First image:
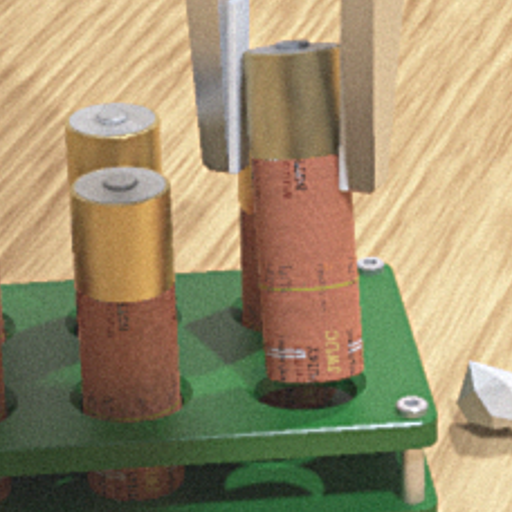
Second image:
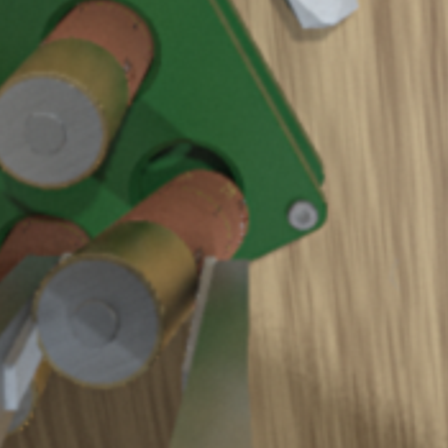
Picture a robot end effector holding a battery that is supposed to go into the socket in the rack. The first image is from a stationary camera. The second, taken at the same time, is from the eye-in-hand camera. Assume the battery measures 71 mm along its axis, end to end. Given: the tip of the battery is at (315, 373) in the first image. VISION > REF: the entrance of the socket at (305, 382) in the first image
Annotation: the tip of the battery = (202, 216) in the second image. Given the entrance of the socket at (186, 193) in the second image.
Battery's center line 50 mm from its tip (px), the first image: (299, 142)
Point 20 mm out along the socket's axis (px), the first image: (303, 299)
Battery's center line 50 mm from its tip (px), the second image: (135, 282)
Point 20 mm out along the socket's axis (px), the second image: (176, 233)
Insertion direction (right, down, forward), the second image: [0.01, -0.27, 0.96]
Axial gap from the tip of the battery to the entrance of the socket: 4.6 mm
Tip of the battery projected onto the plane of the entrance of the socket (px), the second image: (203, 207)
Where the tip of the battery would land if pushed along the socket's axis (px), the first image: (315, 392)
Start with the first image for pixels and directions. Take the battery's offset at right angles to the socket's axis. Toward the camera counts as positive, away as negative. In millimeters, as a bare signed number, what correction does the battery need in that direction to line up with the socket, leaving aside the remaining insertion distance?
-4.8
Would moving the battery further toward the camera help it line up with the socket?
No
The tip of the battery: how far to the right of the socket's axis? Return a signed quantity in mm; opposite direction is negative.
2.2
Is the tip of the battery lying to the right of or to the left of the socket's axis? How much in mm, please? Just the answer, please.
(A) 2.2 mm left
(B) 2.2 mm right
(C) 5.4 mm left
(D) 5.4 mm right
B
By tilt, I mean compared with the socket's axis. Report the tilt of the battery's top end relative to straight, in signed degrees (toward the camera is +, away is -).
-15°
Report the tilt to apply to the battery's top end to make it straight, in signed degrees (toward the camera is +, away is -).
+15°
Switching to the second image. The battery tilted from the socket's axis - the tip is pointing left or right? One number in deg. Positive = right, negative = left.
11
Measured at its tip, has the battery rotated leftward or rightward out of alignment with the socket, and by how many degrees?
Rightward, 11°
